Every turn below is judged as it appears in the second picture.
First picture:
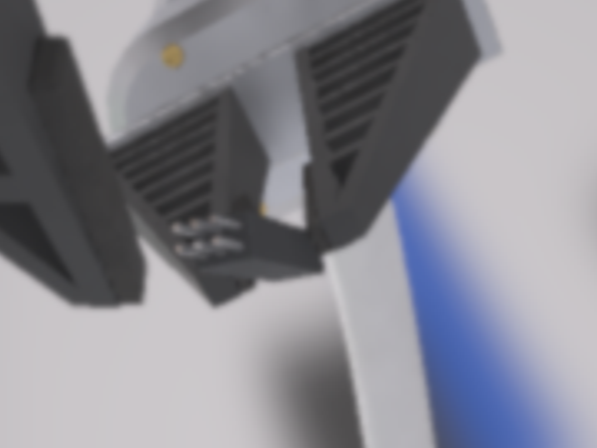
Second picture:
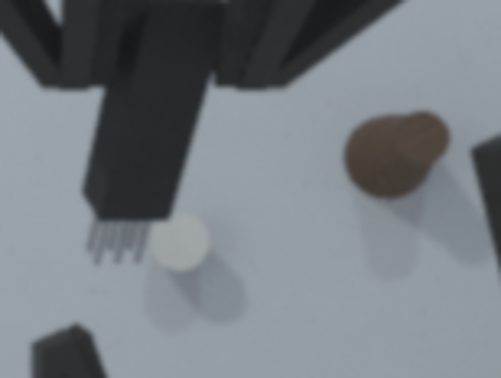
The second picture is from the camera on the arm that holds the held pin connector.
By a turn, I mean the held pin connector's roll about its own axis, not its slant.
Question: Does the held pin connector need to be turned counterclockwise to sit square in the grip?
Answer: No
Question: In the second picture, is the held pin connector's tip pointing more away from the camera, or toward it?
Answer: Away
